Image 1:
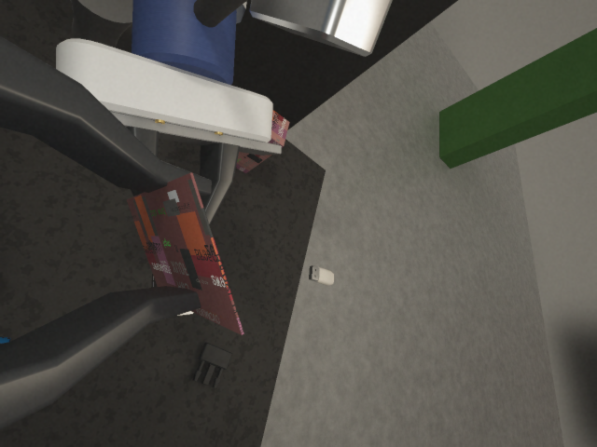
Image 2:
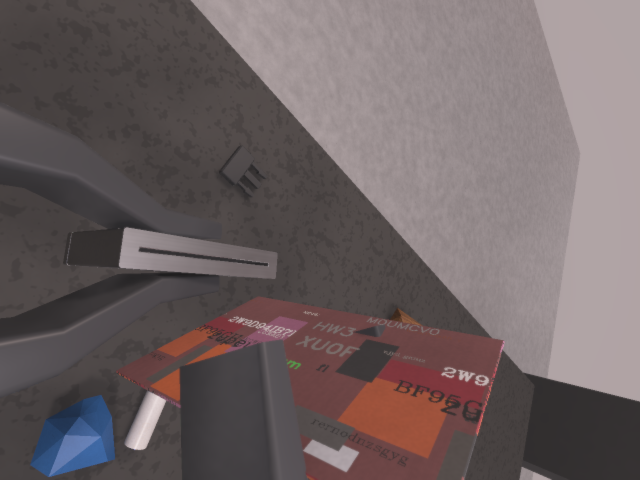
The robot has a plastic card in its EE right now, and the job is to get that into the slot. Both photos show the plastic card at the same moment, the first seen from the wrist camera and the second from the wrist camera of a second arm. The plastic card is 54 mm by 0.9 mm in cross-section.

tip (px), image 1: [145, 249]
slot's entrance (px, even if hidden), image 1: [187, 257]
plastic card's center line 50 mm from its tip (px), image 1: [178, 252]
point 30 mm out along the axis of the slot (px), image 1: [212, 260]
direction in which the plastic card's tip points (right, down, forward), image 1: [-0.63, 0.04, 0.77]
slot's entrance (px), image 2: [215, 258]
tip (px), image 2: [200, 327]
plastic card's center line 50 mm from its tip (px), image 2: [324, 364]
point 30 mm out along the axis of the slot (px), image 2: [280, 259]
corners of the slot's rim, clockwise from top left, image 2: [143, 247], [266, 263], [266, 266], [142, 251]
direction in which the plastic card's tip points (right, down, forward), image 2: [-0.81, -0.02, 0.58]
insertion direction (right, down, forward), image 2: [-0.82, 0.03, 0.57]
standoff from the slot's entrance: 1 mm
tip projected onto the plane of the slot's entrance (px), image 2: [198, 327]
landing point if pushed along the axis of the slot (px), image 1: [144, 249]
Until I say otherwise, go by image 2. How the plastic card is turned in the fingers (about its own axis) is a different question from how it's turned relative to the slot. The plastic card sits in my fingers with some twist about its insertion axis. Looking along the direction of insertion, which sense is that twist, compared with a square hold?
Counterclockwise
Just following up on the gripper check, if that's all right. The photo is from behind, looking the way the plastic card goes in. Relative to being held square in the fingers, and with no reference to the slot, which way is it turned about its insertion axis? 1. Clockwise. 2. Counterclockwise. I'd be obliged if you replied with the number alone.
2
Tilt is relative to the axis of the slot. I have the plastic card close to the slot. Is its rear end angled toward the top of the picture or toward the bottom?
Bottom
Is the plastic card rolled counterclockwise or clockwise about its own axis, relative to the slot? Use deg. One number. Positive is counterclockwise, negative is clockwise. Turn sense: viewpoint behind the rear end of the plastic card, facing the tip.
22.0
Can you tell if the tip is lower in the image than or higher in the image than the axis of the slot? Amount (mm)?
lower, 24 mm
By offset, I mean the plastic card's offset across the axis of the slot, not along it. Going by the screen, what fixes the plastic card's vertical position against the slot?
Bring it higher
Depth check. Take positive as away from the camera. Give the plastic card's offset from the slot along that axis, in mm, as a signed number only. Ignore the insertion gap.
-2
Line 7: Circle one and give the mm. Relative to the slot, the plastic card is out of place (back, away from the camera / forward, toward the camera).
Forward, toward the camera, 2 mm
